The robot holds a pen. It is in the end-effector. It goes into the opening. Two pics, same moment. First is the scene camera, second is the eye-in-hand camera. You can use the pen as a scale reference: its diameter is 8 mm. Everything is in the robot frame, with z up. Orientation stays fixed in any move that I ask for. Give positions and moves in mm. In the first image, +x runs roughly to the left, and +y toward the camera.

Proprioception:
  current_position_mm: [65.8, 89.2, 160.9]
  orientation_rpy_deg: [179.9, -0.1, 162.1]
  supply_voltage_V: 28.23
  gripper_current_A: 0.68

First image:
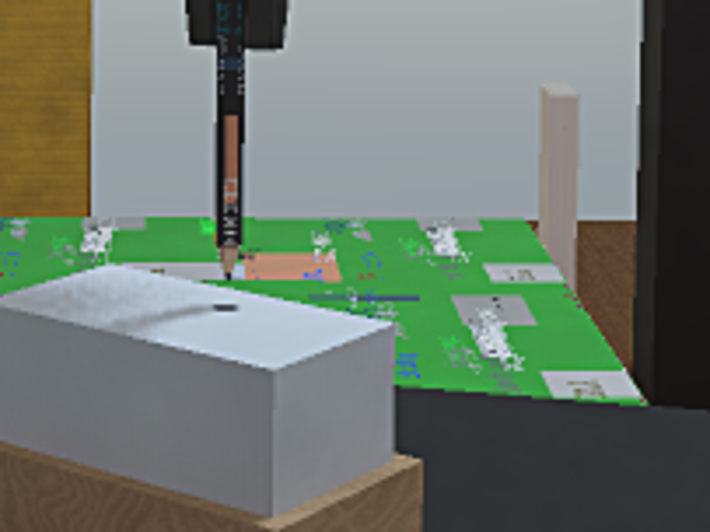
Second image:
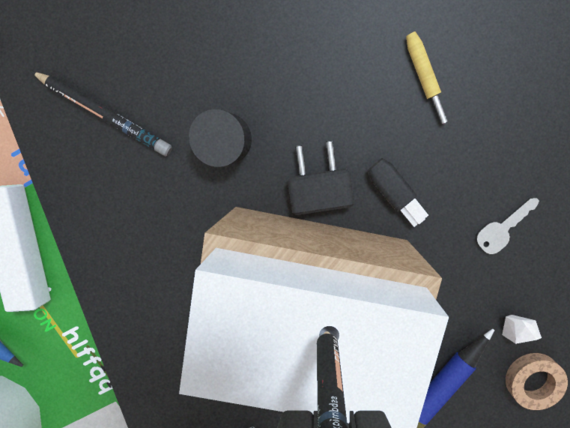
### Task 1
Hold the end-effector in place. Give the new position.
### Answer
[65.8, 89.2, 160.9]
